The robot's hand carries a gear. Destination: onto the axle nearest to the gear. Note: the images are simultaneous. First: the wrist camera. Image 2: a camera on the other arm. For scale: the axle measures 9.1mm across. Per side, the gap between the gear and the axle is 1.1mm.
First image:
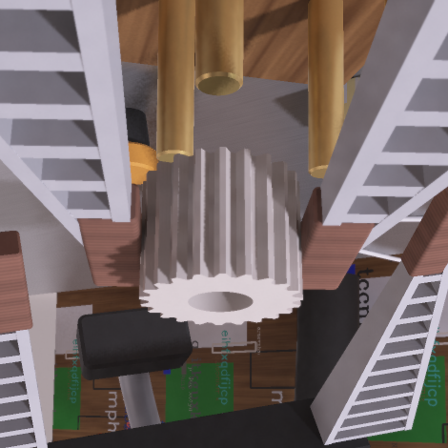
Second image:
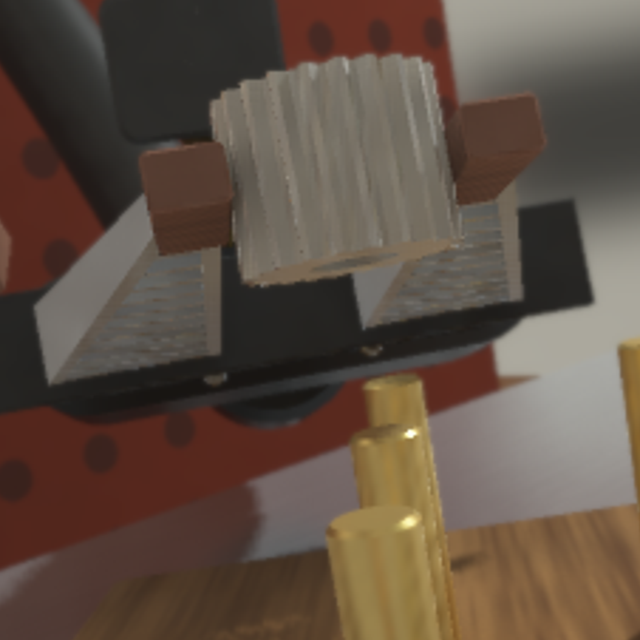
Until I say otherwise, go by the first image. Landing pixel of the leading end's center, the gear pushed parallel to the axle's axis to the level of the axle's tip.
(221, 77)

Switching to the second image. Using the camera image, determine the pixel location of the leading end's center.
(354, 262)

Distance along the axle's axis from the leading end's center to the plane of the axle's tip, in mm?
21.0 mm

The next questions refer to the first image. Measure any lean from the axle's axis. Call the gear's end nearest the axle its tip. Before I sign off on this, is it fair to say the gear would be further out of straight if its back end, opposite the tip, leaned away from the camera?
No

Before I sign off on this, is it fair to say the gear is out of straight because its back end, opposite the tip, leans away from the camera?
No

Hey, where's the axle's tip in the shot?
(218, 86)

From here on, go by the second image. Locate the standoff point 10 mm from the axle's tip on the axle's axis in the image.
(371, 352)

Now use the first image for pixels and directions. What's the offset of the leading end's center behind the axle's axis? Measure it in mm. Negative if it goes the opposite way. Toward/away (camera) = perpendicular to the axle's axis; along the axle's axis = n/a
-3.6

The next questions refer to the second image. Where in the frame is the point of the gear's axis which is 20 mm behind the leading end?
(323, 104)

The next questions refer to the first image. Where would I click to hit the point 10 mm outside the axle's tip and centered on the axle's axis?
(218, 137)

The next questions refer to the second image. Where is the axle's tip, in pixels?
(384, 431)

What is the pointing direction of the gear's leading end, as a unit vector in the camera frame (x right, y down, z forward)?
[0.19, 0.98, 0.01]

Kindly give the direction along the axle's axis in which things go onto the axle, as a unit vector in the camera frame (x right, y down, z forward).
[0.16, 0.97, 0.17]

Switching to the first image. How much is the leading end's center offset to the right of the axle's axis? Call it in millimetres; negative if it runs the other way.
0.5

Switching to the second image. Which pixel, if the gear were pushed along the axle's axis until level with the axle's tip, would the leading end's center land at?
(380, 426)

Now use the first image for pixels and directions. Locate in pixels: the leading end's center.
(220, 188)

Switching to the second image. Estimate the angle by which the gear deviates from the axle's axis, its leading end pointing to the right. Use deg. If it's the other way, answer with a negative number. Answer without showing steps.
2

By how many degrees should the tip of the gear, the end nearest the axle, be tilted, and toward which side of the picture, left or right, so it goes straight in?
2° to the left

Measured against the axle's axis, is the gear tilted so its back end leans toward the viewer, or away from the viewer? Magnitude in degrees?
Away, 9°

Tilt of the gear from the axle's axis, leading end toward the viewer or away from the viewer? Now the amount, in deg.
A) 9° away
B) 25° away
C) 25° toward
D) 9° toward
D
